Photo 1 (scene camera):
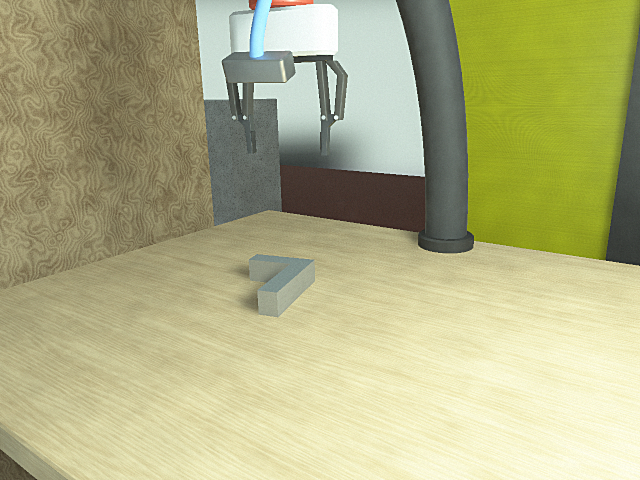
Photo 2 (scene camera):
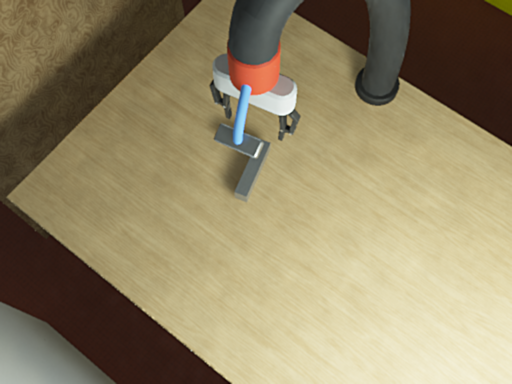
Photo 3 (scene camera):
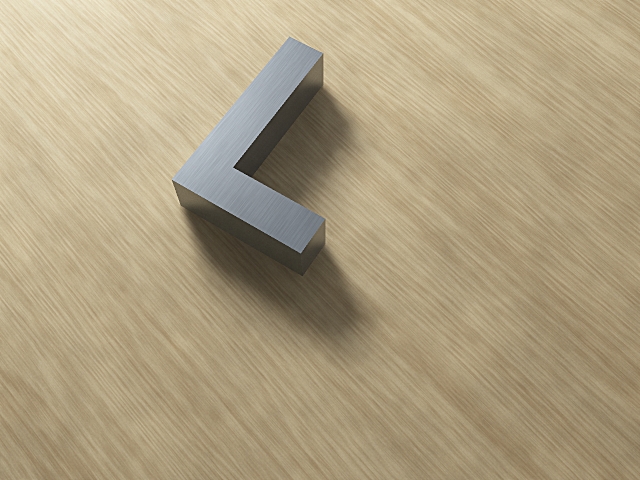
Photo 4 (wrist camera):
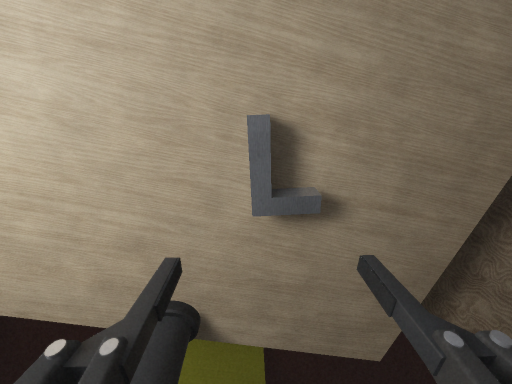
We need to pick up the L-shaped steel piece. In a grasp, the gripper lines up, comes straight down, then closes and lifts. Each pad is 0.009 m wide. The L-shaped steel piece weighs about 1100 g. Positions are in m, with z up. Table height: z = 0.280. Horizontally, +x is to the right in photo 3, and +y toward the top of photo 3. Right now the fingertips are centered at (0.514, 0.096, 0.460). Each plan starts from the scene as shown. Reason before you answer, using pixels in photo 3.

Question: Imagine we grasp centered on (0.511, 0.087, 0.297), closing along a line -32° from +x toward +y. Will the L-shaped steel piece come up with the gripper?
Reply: Open fingertips: (177, 114) and (299, 180)
Their height above the table: 0.017 m
Way in: clear.
The fingers overlap it by 0.013 m from their tips.
Width at the pads: 0.024 m
Once gripped, the pads press on it head-on.
Weight: about 1100 g
Center of mass: (257, 159), 0.016 m horizontally from the middle of where it's gripped
The pads can hold that.
Answer: Yes

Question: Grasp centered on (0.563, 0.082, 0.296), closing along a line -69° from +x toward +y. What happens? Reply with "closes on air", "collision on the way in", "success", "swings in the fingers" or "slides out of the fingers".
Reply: Open fingertips: (297, 97) and (351, 215)
Their height above the table: 0.016 m
Way in: a finger hits the L-shaped steel piece at (289, 84).
Answer: collision on the way in
